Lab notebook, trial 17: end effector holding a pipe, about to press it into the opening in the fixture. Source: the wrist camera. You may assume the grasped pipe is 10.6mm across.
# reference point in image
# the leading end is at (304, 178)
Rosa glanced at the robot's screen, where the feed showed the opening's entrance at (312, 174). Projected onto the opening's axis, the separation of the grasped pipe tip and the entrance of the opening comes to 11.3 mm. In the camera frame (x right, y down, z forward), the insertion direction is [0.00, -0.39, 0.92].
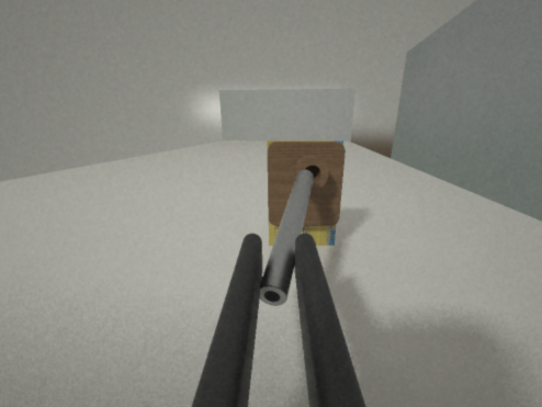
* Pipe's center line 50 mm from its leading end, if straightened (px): (314, 198)
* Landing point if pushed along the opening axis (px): (303, 174)
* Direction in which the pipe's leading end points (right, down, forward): [0.19, -0.62, 0.76]
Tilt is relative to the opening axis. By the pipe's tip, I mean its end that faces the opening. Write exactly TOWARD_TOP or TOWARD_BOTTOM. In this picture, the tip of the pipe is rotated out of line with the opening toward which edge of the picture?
TOWARD_TOP
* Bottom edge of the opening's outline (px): (311, 182)
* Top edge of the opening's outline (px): (312, 164)
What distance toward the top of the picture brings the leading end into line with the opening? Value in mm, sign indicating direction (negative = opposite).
0.5
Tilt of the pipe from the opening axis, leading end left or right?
Right
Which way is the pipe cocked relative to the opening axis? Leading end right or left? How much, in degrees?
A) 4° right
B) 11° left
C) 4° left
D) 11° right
D
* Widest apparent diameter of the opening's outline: 18 px
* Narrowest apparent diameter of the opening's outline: 17 px
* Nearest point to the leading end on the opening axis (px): (314, 177)
